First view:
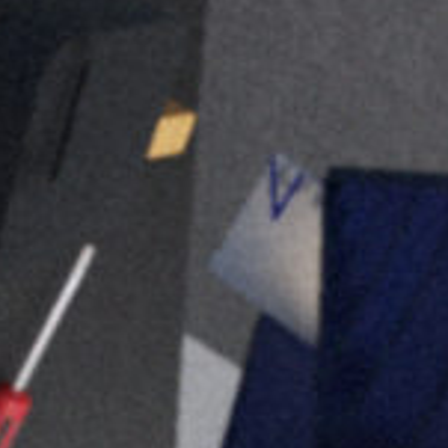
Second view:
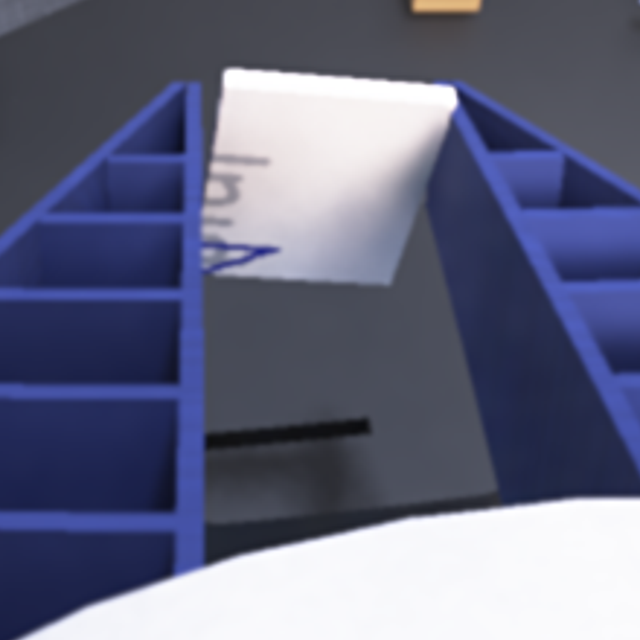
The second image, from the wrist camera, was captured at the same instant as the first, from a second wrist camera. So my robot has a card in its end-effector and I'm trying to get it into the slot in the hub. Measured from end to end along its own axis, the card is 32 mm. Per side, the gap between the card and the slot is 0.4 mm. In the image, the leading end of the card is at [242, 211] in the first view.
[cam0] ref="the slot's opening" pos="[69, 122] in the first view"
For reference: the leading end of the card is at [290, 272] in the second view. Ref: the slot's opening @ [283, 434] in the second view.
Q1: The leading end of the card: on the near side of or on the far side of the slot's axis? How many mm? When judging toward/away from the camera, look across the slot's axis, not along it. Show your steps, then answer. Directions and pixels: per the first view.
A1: The first view: leading end at [242, 211], slot at [69, 122]
The second view: leading end at [290, 272], slot at [283, 434]
Let g be the gap along the axis, d the offset away from the first view's camera, and s the offset downward in the first view
s ≈ -0.4 mm
In the first view it looks 32.6 mm out along the axis: 0.89 g + 0.45 d = 32.6
In the second view it looks 19.3 mm out along the axis: 0.51 g + 0.83 d - 0.23 s = 19.3
Solving: g = 36.2 mm, d = 0.9 mm
=> Far side, 0.9 mm
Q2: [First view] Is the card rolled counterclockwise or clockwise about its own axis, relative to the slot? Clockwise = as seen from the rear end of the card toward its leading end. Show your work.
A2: Across its leading end, its midline runs from [209, 266] to [276, 153]
Matched to the slot, that would run from [211, 264] to [274, 154]
So it's rolled about 5° clockwise
=> Clockwise
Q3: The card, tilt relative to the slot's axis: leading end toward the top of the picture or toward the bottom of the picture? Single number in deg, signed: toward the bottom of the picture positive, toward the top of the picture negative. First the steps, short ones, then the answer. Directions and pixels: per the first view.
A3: Leading end at [242, 211]
10 mm back along its center line: [289, 245]
If it were straight, that would be at [293, 238]
The difference has a component of 7.8 px toward the bottom of the picture
At about 6.0 px/mm, that's 7.8 / 6.0 = 1.3 mm
Its rear end leans asin(1.3 / 10) = 7° that way, so its leading end points toward the top of the picture
=> -7
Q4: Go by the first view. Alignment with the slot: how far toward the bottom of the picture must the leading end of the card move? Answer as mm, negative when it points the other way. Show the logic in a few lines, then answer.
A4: Leading end at [242, 211], slot at [69, 122]
Gap along the axis ≈ 36.0 mm
Pushed straight in, it lands at [72, 121]
Its miss has a component of 2.3 px toward the top of the picture
Scale that way ≈ 5.53 px/mm
Offset = 2.3 / 5.53 = 0.4 mm
=> 0.4
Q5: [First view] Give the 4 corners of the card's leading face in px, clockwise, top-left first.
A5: [274, 154], [279, 152], [211, 265], [206, 267]
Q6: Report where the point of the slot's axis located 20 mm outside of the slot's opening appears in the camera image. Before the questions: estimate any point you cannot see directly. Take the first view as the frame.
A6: [160, 170]
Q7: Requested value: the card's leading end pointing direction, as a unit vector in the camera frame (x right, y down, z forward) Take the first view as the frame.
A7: [-0.79, -0.57, 0.20]
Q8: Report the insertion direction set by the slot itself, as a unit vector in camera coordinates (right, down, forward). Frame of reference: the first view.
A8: [-0.86, -0.46, 0.24]
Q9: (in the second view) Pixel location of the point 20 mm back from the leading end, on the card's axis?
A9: [321, 162]
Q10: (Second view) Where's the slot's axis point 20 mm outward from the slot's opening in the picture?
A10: [287, 355]
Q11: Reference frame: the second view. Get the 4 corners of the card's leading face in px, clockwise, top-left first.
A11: [190, 259], [387, 271], [389, 285], [190, 273]
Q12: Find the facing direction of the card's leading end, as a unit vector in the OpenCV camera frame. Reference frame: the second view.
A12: [-0.11, 0.70, 0.71]
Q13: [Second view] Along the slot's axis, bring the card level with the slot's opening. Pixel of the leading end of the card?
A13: [283, 427]
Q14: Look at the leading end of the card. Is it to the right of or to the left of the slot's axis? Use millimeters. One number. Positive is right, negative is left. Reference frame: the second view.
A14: -0.1
